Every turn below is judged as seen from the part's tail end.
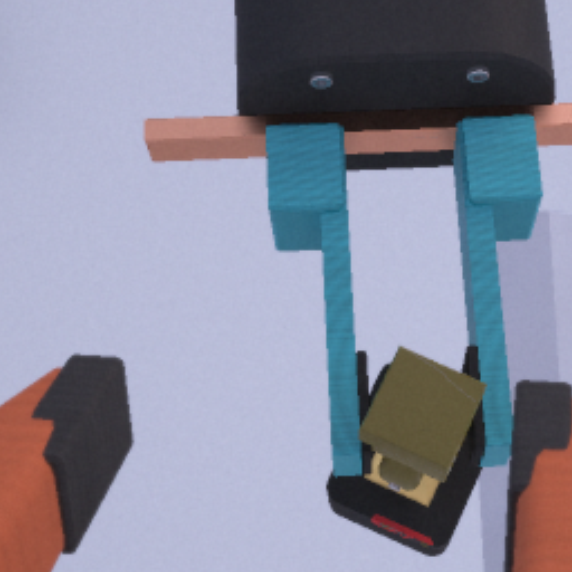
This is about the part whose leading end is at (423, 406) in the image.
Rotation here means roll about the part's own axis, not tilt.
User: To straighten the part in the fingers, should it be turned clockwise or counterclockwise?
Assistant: Clockwise
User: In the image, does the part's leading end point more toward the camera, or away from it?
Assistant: Toward
